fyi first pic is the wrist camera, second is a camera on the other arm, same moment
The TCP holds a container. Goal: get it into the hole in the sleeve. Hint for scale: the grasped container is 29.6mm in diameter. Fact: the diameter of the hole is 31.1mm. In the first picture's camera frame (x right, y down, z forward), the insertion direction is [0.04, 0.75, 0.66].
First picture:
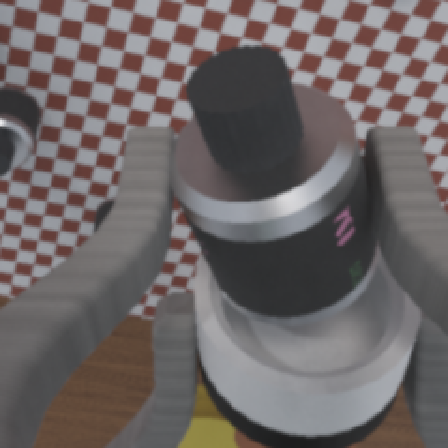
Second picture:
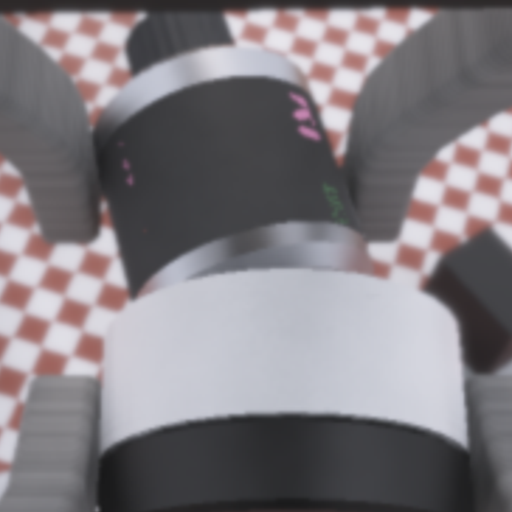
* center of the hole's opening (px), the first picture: [305, 286]
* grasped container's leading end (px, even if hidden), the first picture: [295, 257]
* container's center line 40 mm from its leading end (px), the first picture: [241, 93]
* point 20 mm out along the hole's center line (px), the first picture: [314, 214]
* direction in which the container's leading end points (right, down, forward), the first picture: [0.29, 0.72, 0.63]
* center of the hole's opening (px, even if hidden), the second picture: [278, 346]
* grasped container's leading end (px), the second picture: [261, 319]
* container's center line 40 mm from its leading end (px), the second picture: [182, 57]
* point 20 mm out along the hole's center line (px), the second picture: [275, 197]
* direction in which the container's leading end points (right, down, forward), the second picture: [0.24, 0.90, -0.36]
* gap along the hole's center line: 4.7 mm
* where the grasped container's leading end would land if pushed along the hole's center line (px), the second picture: [262, 354]
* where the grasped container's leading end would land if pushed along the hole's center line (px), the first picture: [294, 273]
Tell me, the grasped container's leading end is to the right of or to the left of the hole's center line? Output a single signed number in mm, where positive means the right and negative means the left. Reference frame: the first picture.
-2.3
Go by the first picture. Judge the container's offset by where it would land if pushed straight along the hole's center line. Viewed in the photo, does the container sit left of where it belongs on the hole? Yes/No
Yes
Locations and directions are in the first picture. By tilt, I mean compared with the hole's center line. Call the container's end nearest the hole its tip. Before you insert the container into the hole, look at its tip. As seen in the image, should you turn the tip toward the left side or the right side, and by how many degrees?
The left side, 14.4 degrees
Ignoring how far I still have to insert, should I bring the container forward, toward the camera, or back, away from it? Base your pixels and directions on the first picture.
I should bring it forward.
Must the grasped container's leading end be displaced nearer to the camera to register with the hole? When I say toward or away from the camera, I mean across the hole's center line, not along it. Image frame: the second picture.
yes
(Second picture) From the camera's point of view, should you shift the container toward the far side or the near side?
The near side
